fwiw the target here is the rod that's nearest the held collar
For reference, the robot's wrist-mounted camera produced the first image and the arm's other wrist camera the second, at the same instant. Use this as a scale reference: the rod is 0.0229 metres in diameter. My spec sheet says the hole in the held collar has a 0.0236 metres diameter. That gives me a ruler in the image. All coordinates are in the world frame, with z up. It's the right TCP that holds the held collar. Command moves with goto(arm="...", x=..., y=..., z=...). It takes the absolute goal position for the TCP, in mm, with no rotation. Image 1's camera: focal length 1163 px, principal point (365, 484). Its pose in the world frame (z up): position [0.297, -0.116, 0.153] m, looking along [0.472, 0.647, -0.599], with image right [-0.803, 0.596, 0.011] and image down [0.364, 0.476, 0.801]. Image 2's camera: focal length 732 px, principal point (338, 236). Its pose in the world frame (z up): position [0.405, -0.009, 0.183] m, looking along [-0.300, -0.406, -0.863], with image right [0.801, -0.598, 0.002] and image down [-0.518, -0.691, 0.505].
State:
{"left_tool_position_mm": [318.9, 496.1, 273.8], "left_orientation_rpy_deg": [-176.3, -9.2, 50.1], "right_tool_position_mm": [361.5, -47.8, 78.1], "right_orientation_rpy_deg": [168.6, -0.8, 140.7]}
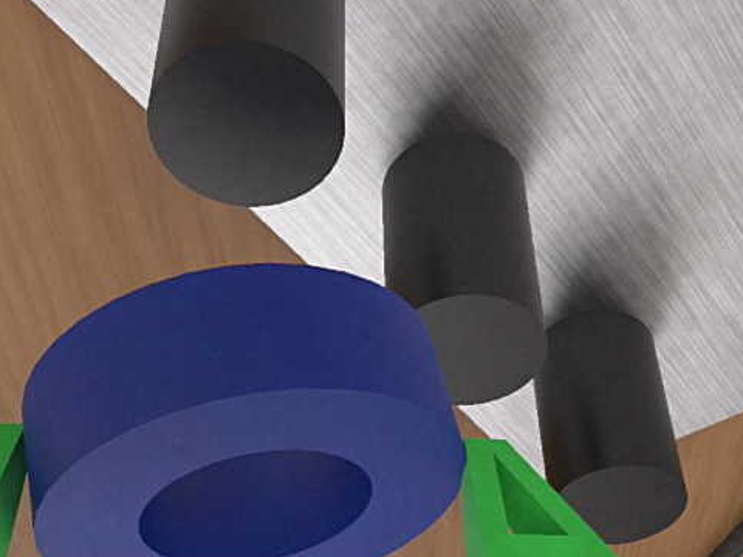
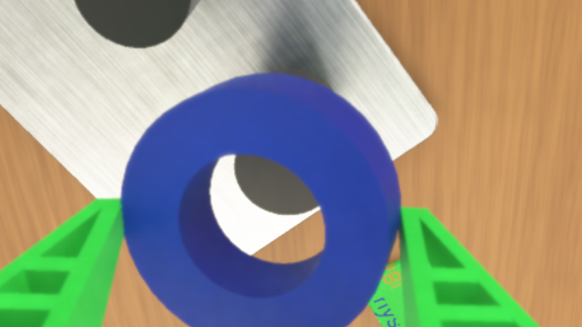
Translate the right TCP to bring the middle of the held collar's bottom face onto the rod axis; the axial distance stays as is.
goto(arm="right", x=355.5, y=-55.2, z=78.1)
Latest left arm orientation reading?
[-176.3, -9.2, 50.1]
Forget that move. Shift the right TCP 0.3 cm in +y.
goto(arm="right", x=361.5, y=-44.8, z=78.1)
